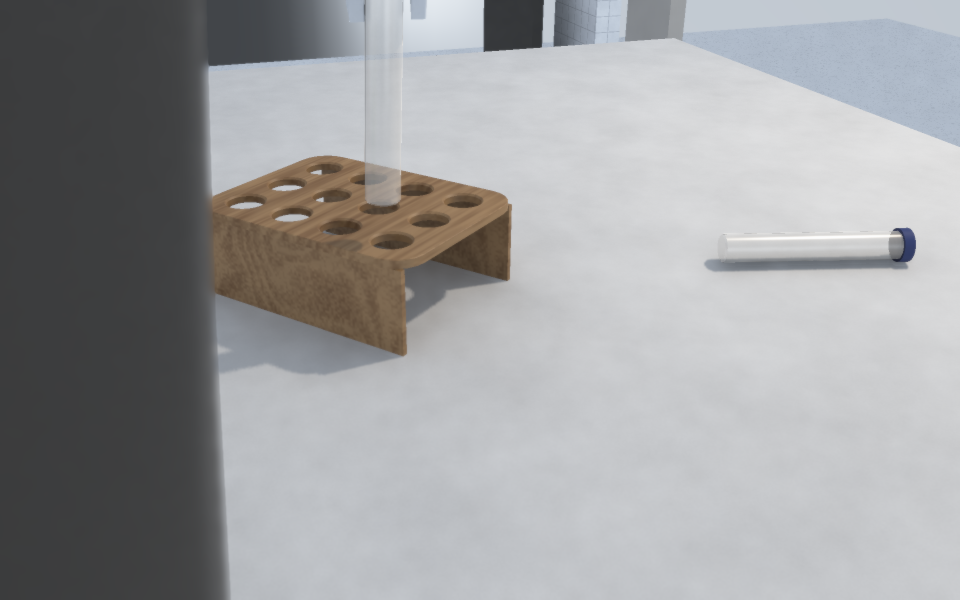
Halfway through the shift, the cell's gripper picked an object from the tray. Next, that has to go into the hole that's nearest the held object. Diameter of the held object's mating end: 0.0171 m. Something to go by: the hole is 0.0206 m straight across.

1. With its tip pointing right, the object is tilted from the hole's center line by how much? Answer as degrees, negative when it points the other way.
-2

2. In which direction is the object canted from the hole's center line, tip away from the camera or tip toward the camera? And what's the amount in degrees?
toward, 1°

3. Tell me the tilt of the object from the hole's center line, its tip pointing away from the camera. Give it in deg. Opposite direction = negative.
-1

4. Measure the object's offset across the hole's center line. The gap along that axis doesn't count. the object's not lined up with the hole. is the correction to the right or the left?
to the right

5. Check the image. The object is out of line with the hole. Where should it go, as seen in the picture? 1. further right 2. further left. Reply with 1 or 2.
1
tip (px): (382, 200)
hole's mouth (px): (391, 240)
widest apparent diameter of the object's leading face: 32 px
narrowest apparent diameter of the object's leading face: 11 px
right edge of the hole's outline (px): (412, 239)
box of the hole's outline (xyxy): [370, 232, 412, 248]
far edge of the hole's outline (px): (391, 232)
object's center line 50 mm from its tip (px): (383, 97)
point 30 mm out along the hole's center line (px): (389, 182)
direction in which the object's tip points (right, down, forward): [-0.05, 0.90, 0.43]
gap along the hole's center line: 20.7 mm
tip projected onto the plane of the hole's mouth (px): (384, 240)
